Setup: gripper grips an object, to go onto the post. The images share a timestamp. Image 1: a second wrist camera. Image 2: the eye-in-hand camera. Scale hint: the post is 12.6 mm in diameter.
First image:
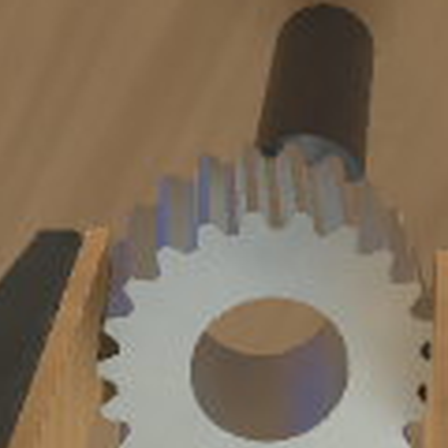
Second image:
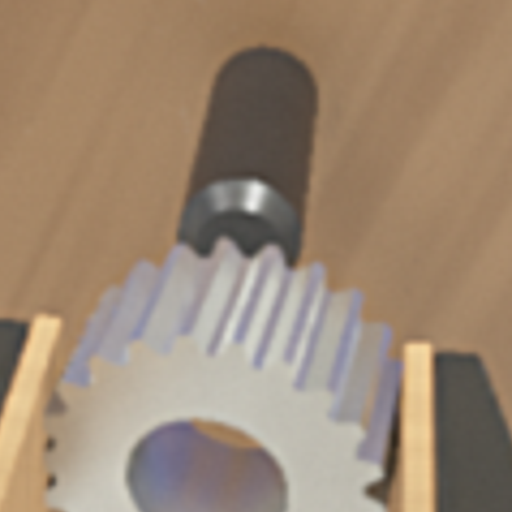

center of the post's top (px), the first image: (303, 197)
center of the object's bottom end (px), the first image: (263, 288)
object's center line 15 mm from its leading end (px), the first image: (269, 368)
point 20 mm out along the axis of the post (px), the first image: (289, 295)
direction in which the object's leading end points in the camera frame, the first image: [-0.09, -0.25, 0.96]
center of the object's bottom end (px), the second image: (243, 384)
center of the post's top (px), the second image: (238, 247)
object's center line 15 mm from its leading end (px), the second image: (207, 484)
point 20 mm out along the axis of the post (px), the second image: (220, 346)
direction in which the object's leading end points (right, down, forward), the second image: [0.16, -0.37, 0.92]
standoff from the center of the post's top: 22.7 mm
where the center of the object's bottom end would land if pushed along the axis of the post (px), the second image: (261, 268)
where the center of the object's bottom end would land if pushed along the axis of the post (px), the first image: (282, 177)
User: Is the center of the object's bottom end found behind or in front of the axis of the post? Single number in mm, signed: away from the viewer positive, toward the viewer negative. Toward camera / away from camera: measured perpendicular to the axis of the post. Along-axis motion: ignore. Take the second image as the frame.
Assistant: 1.9
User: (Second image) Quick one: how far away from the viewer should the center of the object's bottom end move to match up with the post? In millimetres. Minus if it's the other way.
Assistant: -1.9
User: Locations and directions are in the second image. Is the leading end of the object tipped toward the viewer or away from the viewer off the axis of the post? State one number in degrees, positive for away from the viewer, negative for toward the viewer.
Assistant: -5
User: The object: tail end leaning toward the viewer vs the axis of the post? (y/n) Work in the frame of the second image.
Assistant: no
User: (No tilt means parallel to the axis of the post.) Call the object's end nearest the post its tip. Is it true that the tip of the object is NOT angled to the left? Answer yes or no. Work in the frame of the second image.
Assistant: yes
